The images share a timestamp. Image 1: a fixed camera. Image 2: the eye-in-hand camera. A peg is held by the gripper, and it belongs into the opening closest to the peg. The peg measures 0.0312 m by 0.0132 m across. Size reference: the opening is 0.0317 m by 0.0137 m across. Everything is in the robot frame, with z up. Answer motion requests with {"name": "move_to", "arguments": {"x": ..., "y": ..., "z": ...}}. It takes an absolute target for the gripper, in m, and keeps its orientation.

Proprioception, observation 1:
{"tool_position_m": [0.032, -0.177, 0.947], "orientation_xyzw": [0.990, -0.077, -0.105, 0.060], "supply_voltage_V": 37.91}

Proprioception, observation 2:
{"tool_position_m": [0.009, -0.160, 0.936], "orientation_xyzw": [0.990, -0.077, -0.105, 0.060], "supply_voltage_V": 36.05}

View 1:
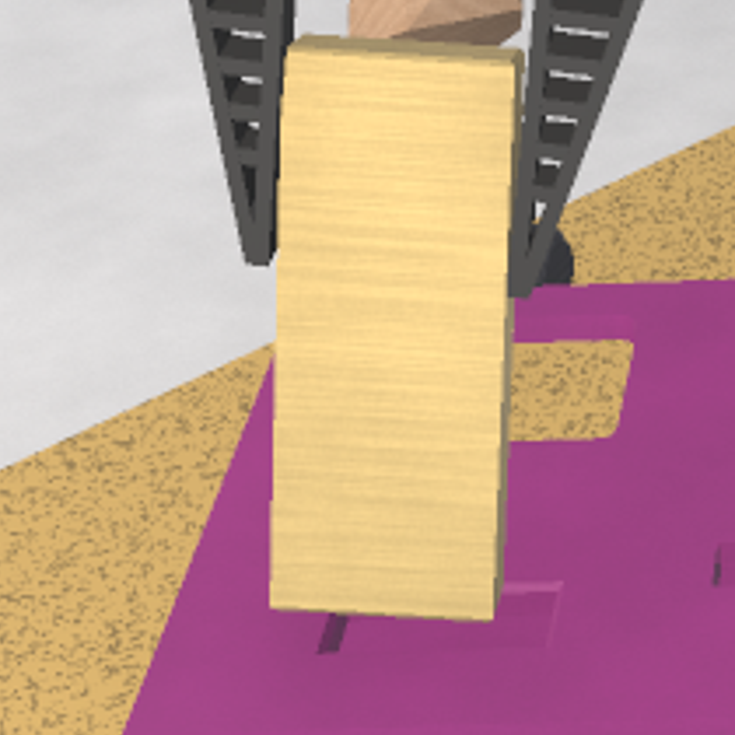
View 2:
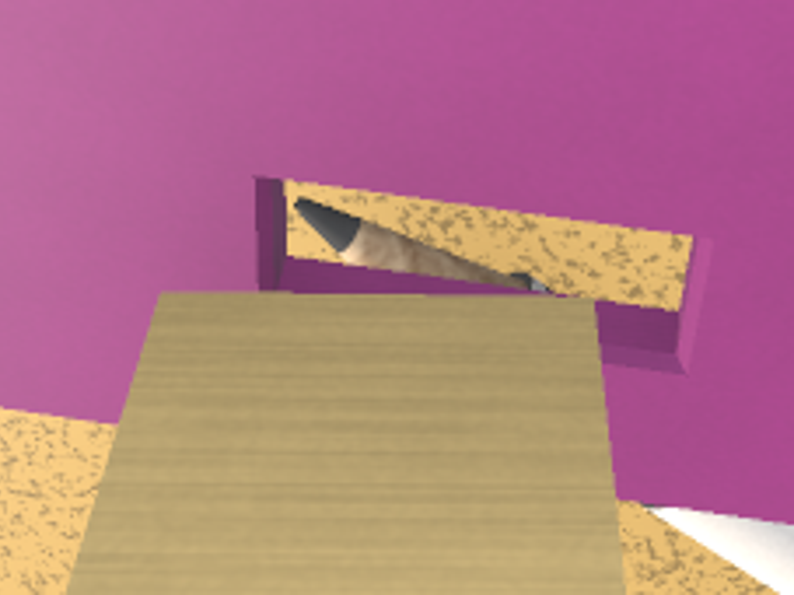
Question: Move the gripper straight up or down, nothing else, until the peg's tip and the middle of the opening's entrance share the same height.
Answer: {"name": "move_to", "arguments": {"x": 0.009, "y": -0.160, "z": 0.930}}
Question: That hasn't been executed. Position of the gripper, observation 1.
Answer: [0.032, -0.177, 0.947]
